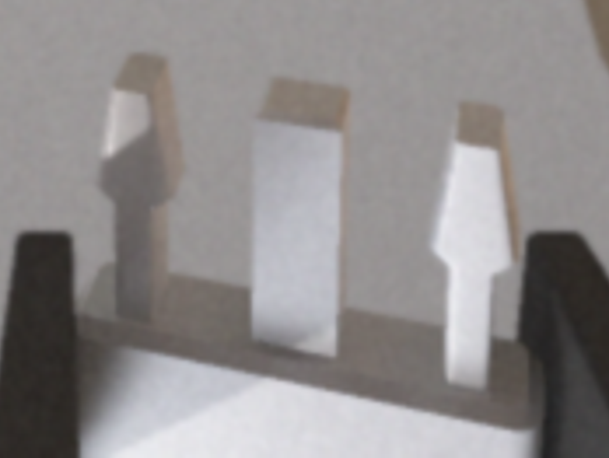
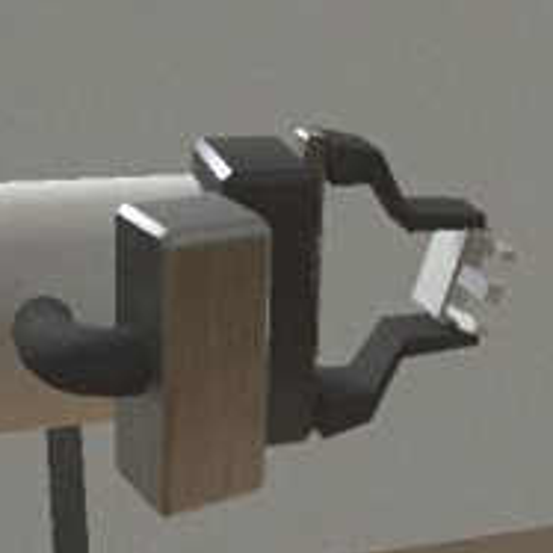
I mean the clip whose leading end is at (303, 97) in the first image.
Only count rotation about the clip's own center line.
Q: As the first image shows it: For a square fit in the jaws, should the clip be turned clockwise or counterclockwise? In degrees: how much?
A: counterclockwise, 19°
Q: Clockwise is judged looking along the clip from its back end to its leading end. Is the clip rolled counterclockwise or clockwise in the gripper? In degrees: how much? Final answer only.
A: counterclockwise, 19°
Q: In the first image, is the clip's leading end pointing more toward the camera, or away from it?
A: toward
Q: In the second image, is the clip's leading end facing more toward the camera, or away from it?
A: toward
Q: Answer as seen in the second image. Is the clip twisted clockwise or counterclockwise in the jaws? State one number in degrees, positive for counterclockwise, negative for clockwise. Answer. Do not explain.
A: -19
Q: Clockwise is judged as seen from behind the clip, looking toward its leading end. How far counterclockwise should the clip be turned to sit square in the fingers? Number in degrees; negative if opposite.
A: -19
